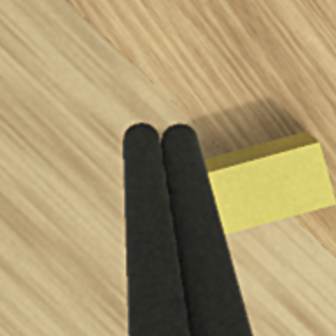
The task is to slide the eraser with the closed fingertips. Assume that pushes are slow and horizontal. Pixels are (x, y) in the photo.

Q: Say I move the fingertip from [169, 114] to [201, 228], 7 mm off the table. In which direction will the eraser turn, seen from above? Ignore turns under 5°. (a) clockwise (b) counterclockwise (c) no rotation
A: b
